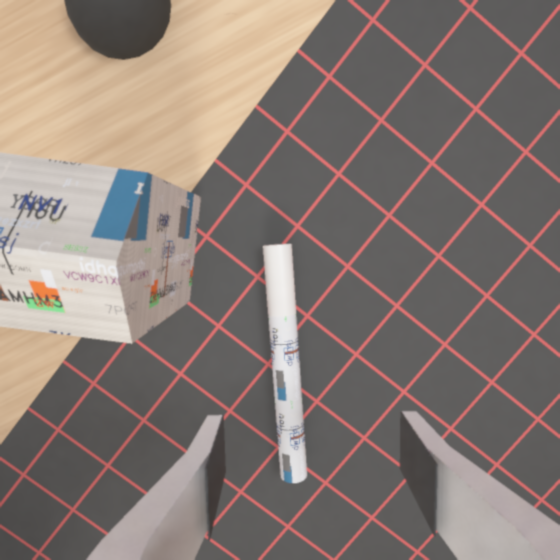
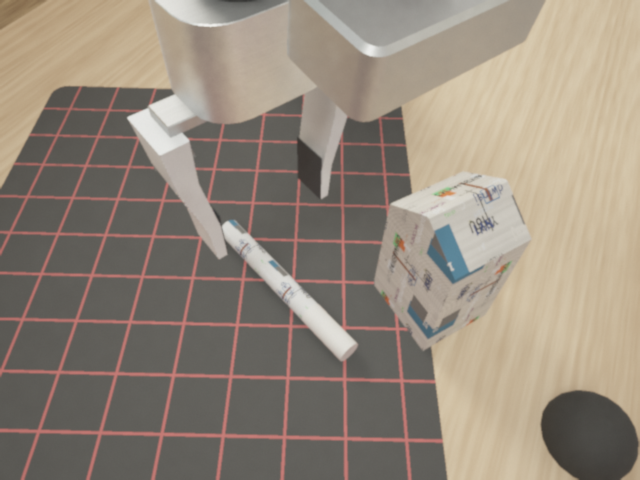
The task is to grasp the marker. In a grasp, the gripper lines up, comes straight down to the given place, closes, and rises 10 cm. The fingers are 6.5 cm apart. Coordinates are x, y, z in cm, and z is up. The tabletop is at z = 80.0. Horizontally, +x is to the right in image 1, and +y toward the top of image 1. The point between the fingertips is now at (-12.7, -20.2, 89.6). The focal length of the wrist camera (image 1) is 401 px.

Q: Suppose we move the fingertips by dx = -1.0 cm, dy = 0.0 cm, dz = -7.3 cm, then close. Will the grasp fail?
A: Yes
